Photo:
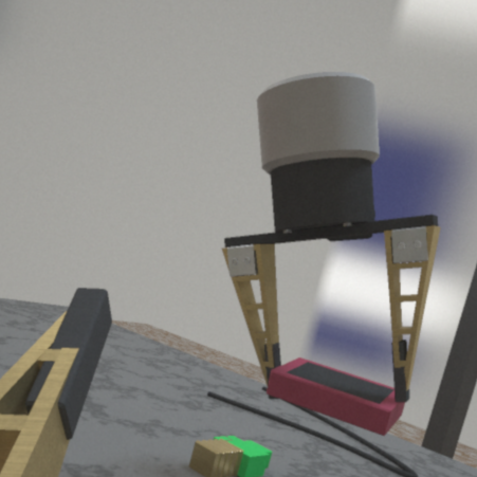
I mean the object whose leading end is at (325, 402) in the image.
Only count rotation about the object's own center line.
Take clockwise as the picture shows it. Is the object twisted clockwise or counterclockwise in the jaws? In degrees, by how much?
Clockwise, 17.8 degrees
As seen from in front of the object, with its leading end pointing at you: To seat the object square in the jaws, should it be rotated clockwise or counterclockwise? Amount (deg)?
Counterclockwise, 17.8 degrees
